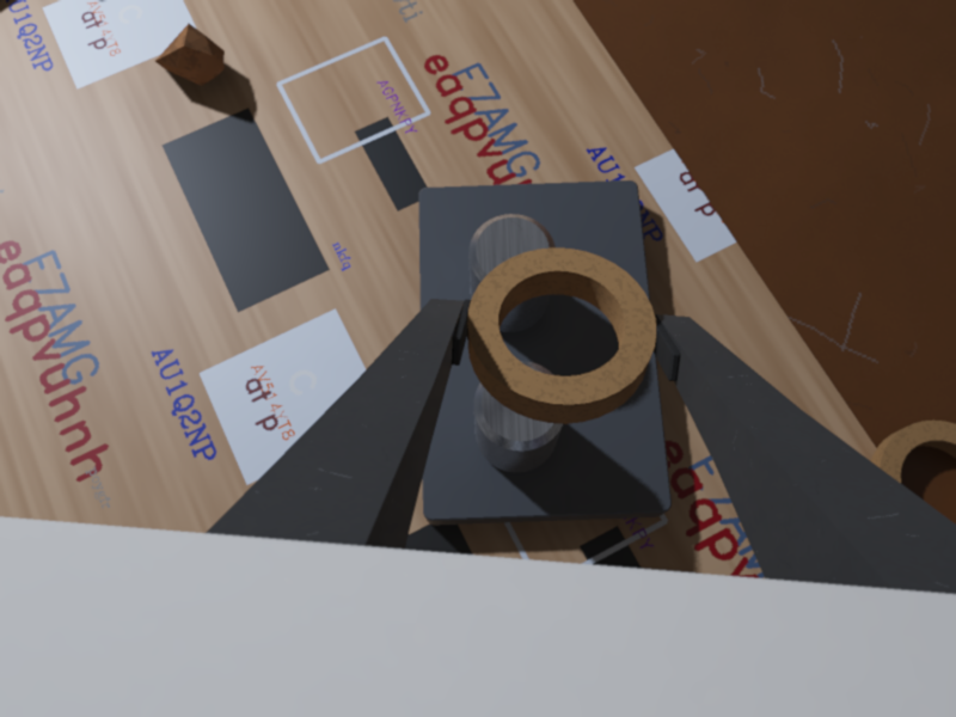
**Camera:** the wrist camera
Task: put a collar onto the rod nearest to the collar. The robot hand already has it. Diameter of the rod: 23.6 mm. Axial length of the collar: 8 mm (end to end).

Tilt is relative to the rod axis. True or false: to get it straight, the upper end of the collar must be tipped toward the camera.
True

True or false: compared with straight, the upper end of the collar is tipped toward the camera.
False

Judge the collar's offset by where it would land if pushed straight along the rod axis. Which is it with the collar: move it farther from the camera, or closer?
Move it closer to the camera, 1.9 mm.

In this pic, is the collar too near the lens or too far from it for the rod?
Too far

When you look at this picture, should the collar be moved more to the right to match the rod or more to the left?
left
